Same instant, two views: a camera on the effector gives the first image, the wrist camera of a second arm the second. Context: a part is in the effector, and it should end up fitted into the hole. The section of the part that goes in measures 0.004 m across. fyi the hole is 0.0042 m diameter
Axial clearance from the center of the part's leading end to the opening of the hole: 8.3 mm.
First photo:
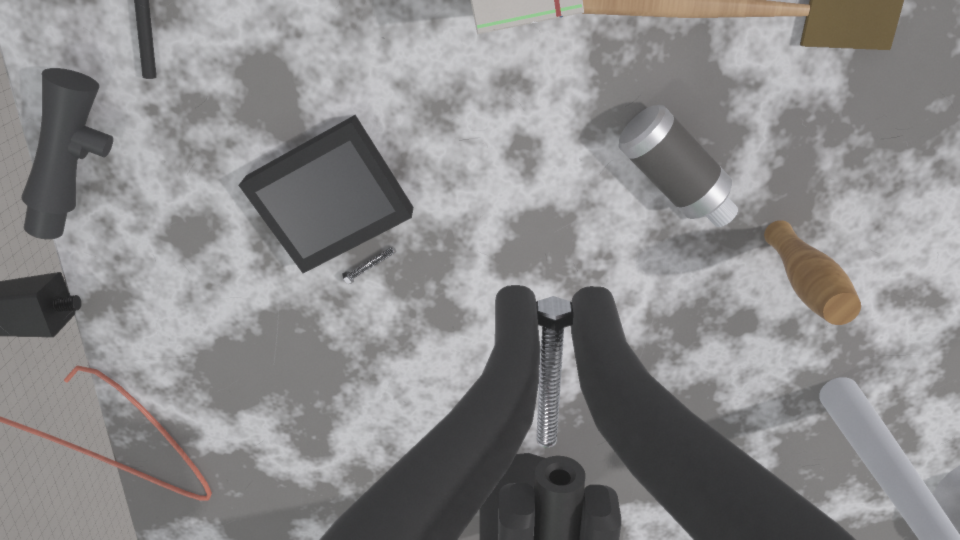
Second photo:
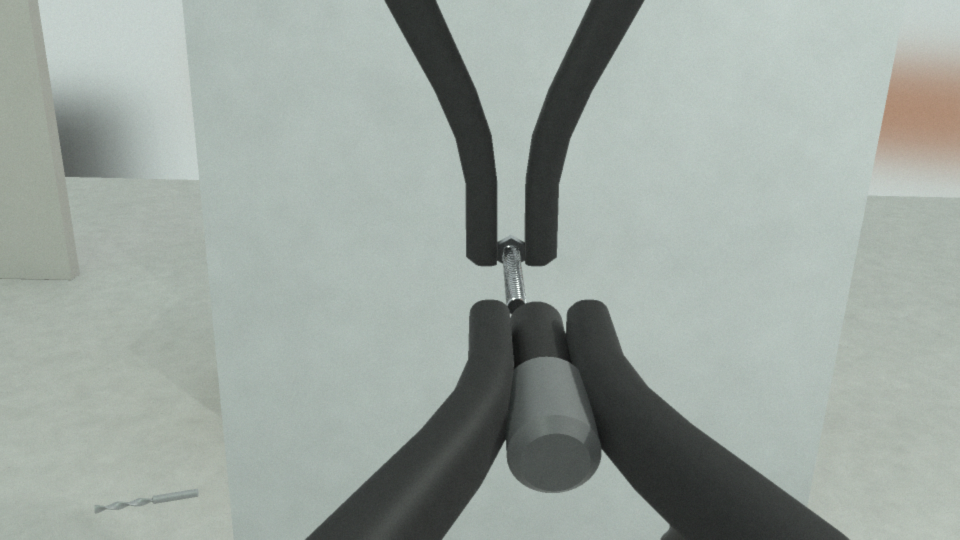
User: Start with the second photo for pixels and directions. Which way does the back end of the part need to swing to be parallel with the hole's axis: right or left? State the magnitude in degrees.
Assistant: 0 degrees

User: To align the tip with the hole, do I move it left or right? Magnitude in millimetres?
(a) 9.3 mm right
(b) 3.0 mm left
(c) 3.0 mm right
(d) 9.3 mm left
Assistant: c
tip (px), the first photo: (546,440)
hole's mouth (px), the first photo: (560,473)
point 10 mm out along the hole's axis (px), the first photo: (563,435)
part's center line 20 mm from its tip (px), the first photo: (551,355)
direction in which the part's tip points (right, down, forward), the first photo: [0.00, 0.86, 0.51]
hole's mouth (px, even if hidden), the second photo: (535,325)
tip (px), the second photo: (516,307)
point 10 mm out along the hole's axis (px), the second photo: (532,301)
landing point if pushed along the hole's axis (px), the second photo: (518,327)
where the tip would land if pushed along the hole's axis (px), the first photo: (544,472)
